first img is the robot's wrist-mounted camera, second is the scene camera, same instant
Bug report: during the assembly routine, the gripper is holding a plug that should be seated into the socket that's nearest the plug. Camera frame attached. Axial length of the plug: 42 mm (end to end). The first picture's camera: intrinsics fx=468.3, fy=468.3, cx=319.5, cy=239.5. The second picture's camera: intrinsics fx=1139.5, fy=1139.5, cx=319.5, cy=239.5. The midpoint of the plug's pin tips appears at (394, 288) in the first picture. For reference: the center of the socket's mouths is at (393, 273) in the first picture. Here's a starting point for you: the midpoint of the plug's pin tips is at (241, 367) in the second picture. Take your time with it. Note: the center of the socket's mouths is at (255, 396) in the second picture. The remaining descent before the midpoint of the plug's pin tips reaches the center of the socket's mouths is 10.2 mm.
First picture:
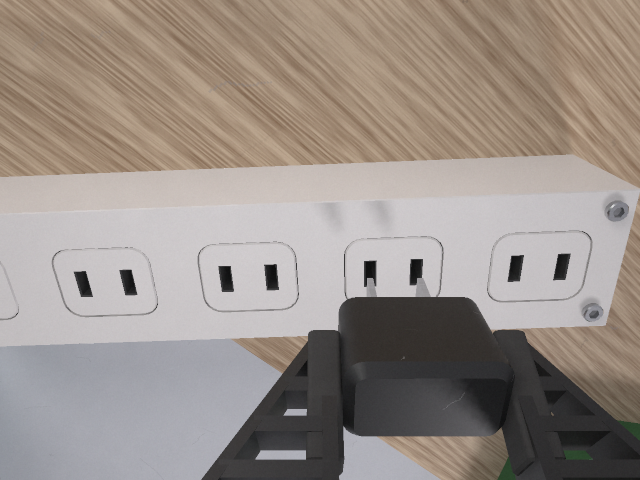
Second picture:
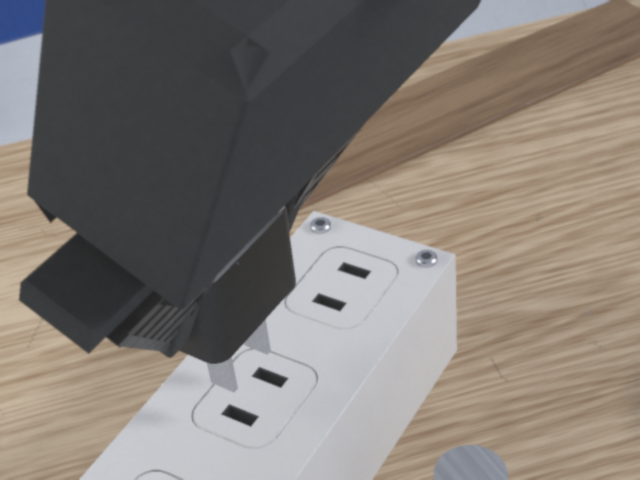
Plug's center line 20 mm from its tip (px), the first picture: (407, 334)
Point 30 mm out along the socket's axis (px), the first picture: (413, 338)
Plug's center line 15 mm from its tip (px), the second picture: (232, 319)
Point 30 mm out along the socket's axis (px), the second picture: (237, 301)
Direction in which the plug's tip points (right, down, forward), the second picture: [0.09, 0.75, 0.65]
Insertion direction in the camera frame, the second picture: [0.09, 0.75, 0.65]
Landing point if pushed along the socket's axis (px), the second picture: (247, 397)
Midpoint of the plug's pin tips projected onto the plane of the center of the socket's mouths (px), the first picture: (388, 269)
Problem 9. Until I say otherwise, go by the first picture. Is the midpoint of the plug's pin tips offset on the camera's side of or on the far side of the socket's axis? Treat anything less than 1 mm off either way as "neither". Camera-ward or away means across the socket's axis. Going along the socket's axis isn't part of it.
Camera's side
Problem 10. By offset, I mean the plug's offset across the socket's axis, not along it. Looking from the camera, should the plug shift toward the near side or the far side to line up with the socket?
Far side
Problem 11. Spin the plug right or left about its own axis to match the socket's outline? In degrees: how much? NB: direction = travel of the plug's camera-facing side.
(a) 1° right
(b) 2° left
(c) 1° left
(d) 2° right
b
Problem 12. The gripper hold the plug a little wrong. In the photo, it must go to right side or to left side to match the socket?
Right side
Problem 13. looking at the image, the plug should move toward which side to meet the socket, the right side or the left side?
the right side
